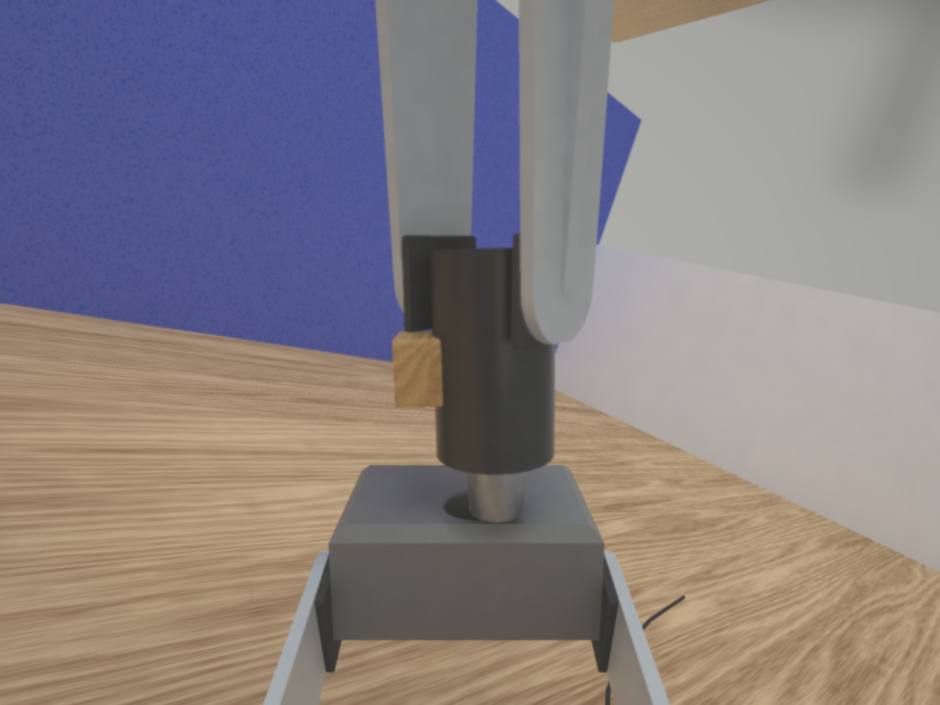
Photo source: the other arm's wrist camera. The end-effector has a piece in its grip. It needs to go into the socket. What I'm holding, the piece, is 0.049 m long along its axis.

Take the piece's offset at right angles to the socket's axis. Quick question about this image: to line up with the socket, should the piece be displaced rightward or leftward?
It should be displaced leftward.
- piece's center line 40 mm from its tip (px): (492, 298)
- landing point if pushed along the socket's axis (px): (496, 513)
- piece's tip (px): (496, 509)
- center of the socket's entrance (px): (473, 504)

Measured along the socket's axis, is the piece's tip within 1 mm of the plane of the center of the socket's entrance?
yes

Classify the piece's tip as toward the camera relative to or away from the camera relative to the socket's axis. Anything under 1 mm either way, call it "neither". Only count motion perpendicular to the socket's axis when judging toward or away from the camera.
toward

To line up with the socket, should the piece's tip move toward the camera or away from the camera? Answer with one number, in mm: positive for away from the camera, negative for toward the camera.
3.5
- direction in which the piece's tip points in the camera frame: [0.03, 0.98, 0.17]

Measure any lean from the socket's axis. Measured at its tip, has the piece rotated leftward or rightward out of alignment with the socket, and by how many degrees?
Rightward, 2°

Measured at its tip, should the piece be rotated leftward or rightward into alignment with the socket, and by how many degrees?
Leftward, 2°
